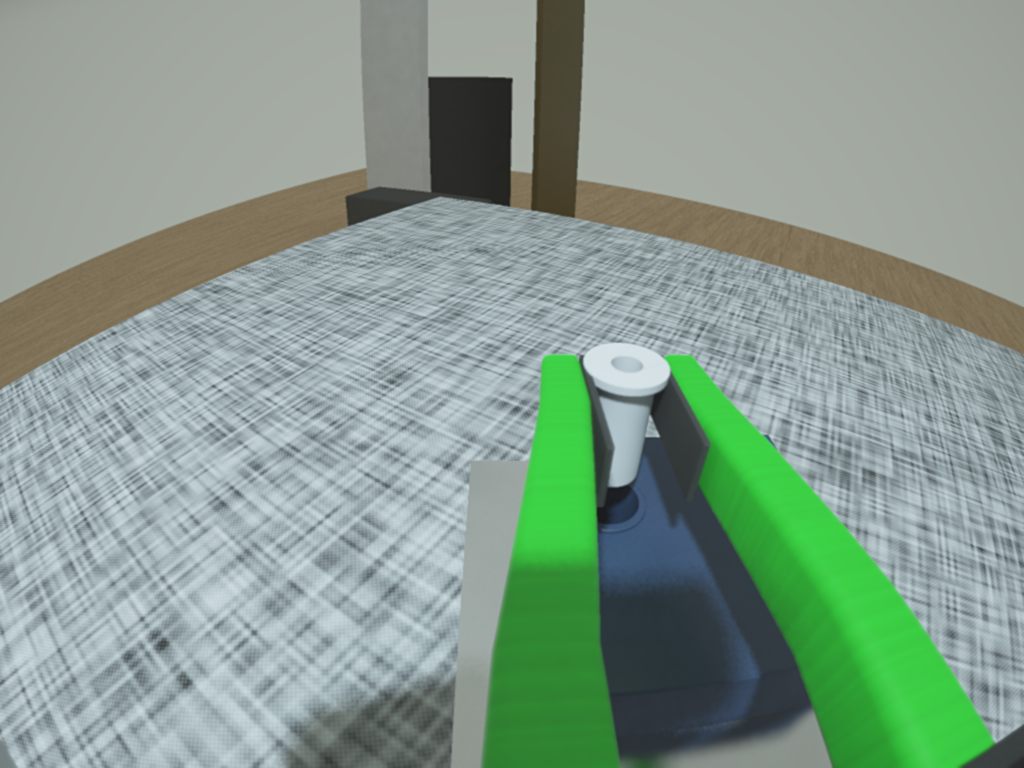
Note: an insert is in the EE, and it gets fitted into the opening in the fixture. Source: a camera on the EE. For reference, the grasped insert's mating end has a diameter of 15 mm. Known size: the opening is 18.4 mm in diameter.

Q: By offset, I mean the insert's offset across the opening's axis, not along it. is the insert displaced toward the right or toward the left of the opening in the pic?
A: toward the left
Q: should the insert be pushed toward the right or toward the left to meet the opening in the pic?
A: toward the right
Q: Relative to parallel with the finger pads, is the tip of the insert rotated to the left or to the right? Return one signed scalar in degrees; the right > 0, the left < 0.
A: 0.0
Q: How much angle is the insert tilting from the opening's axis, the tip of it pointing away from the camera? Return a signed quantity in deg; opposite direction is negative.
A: 0.0
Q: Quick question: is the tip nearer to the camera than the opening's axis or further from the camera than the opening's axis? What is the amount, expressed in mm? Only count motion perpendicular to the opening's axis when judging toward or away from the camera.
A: Further, 2 mm
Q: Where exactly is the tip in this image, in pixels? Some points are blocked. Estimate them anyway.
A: [609, 467]
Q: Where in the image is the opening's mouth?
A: [606, 499]
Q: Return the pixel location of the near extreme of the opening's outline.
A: [602, 523]
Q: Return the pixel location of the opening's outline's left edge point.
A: [574, 493]
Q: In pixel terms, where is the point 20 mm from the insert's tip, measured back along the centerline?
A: [620, 406]
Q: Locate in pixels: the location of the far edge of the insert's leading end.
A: [612, 449]
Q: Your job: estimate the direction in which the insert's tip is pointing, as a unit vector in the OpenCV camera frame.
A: [-0.02, 0.84, 0.55]
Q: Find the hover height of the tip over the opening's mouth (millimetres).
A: 10 mm
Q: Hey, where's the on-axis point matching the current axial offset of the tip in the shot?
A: [611, 473]
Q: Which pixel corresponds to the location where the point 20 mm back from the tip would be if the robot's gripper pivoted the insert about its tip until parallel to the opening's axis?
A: [620, 406]
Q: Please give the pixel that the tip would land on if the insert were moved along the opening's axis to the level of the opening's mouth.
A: [604, 493]
